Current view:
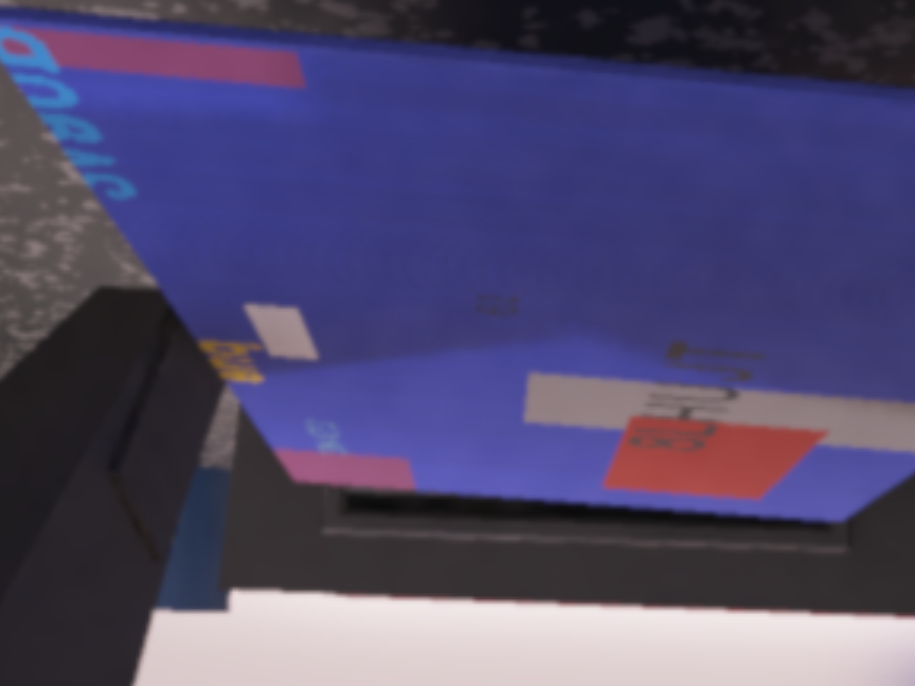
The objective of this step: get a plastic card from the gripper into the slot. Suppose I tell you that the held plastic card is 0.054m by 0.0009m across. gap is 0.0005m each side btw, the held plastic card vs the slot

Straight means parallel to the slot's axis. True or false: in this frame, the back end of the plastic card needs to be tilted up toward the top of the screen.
False

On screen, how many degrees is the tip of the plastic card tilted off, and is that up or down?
7°, down

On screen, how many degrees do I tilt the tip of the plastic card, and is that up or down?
7°, up

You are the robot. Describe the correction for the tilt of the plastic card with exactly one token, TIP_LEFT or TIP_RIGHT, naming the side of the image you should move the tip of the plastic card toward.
TIP_RIGHT

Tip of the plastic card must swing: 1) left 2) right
2
